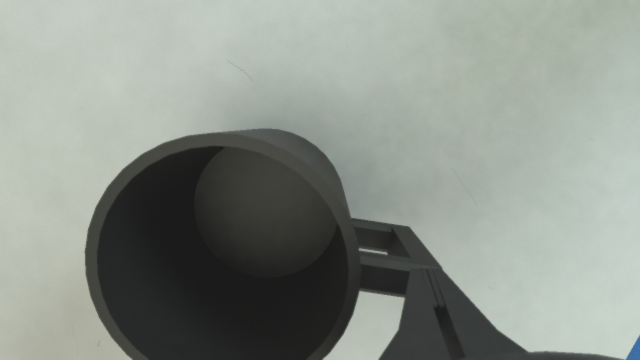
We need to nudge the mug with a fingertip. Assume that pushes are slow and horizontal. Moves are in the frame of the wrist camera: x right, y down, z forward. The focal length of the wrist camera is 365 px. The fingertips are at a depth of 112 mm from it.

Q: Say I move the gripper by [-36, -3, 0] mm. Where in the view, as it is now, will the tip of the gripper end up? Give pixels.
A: [303, 272]

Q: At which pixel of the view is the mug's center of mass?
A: [268, 228]

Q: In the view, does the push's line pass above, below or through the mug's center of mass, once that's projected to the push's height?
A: Through it

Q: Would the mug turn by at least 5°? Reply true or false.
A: false

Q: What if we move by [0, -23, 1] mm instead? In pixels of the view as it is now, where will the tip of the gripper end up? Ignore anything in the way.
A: [422, 205]

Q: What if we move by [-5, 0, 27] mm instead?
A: [390, 262]
